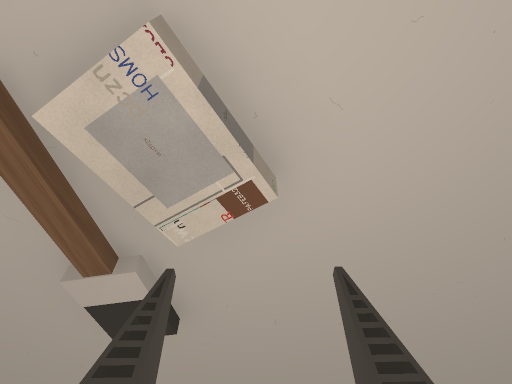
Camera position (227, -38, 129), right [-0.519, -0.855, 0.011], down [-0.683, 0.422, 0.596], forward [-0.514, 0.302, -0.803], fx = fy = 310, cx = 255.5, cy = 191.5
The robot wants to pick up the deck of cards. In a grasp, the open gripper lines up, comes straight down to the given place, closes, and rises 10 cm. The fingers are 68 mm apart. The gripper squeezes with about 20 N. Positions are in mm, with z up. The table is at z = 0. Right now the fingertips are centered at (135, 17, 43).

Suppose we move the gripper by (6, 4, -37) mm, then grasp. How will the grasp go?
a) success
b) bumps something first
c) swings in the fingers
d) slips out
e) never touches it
b

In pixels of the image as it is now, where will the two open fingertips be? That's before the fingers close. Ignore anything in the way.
(175, 212) and (306, 210)
